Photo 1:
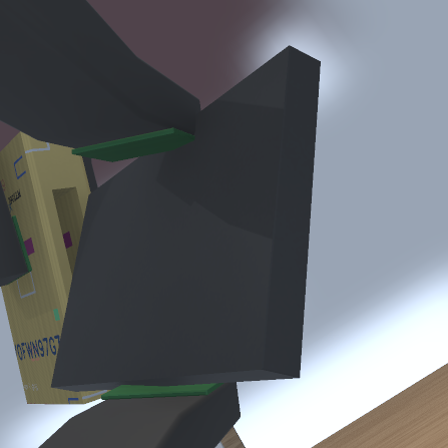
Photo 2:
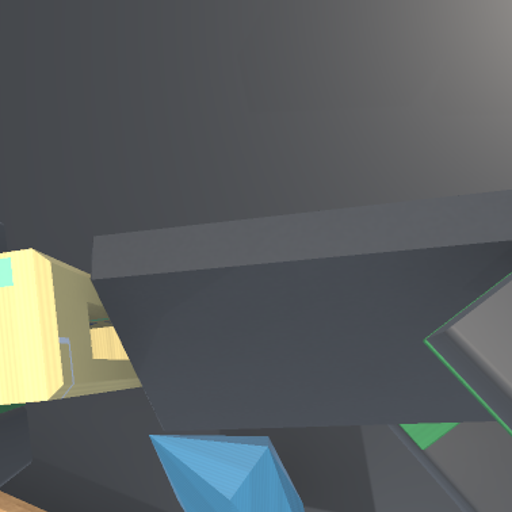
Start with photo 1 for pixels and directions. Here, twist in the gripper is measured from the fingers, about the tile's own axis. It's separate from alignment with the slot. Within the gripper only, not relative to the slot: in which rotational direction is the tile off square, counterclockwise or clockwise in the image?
Clockwise

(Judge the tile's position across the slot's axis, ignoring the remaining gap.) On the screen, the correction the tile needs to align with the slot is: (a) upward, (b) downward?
(a) upward

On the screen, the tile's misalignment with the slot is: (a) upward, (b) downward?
(b) downward

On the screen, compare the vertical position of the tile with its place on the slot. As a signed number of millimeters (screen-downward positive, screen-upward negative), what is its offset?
+1.2 mm

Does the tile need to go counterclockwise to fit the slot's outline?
Yes

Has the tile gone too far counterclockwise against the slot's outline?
No

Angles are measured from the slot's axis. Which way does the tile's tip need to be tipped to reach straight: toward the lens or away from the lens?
Toward the lens, by 2°.

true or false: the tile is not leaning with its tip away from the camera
false

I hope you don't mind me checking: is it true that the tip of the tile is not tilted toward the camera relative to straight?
Yes

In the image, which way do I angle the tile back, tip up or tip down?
Tip up

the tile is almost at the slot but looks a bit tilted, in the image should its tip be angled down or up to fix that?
its tip should be angled up.

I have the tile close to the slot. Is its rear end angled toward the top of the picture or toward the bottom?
Top

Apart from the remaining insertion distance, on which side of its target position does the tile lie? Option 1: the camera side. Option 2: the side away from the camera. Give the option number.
1

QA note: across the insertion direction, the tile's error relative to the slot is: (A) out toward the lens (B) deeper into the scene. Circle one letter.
A

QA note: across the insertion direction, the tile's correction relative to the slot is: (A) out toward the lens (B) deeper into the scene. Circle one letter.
B
